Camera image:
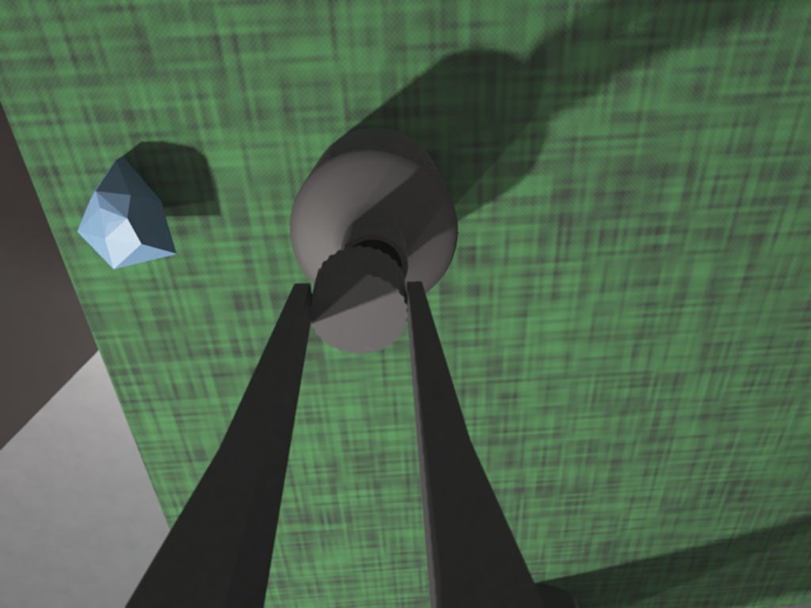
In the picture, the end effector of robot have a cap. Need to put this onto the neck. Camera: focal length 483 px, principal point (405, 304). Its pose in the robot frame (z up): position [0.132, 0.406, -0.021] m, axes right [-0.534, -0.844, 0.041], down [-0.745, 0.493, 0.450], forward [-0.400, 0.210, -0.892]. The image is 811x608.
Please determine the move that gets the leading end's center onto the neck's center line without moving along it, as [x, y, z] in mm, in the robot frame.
[0.5, -4.6, 0.0]
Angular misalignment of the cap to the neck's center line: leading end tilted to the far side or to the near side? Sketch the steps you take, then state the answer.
Leading end at (360, 286)
10 mm back along its center line: (359, 305)
If it were straight, that would be at (359, 301)
The difference has a component of 4.0 px to the far side
At about 3.18 px/mm, that's 4.0 / 3.18 = 1.3 mm
Its tail end leans asin(1.3 / 10) = 7° that way, so its leading end points to the near side
=> near side
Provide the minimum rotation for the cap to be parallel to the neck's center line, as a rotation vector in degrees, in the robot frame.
[3, 6, 0]
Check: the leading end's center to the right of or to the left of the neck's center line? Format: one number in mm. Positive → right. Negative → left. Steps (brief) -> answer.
Leading end at (360, 286), neck at (373, 266)
Gap along the axis ≈ 7.9 mm
Pushed straight on, it lands at (361, 275)
Its miss has a component of 10.7 px left
Scale that way ≈ 3.22 px/mm
Offset = 10.7 / 3.22 = 3.3 mm
=> -3.3
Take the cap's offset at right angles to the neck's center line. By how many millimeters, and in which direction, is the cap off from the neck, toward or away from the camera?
3.3 mm away from the camera
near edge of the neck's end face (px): (375, 234)
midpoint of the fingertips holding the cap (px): (359, 293)
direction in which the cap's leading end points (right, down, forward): [-0.05, -0.56, 0.83]
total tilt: 7°
